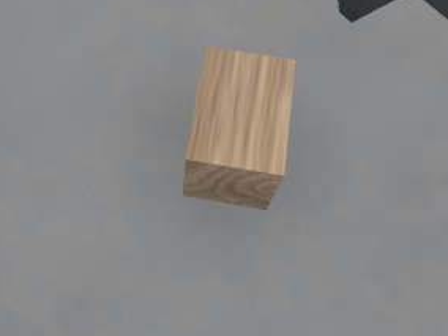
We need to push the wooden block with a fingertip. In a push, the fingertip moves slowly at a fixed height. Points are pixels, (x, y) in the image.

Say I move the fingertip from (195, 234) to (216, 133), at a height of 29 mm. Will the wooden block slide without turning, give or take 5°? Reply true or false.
false
